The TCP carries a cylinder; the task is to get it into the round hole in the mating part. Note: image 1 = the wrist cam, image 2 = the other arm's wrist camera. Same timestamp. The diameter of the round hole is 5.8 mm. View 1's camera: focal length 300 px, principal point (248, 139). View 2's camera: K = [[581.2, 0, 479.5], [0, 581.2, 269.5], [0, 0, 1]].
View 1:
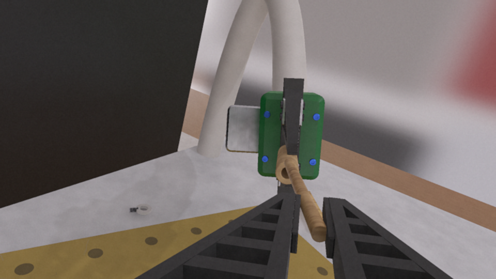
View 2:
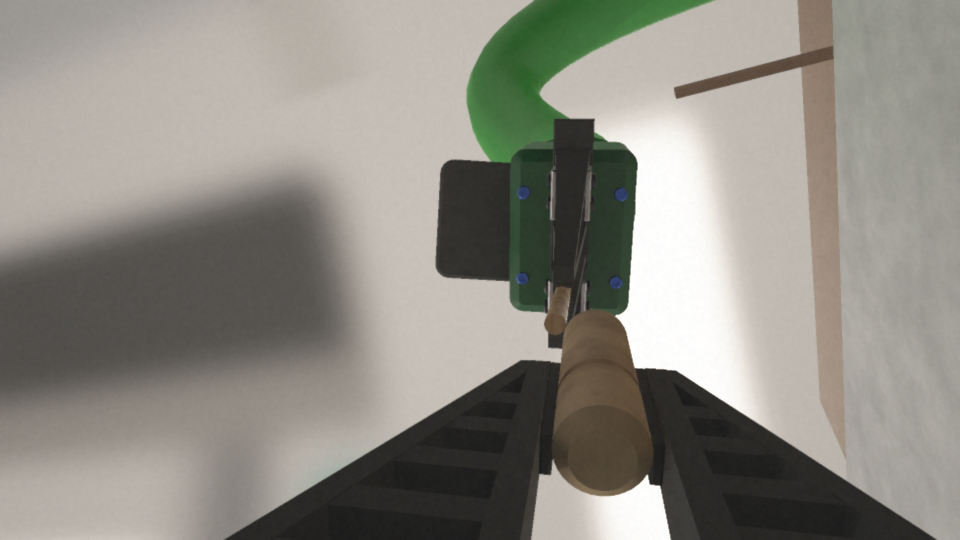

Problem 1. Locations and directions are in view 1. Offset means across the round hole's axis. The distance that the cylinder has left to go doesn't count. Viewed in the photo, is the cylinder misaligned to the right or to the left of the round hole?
Right

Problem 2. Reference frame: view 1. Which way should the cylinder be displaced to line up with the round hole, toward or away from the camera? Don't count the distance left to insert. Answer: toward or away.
away

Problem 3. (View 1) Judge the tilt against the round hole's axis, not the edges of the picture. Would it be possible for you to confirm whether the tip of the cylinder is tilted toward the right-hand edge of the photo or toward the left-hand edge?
It is tilted toward the left-hand edge.

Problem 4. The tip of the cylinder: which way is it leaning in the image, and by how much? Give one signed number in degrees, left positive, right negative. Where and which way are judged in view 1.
7°
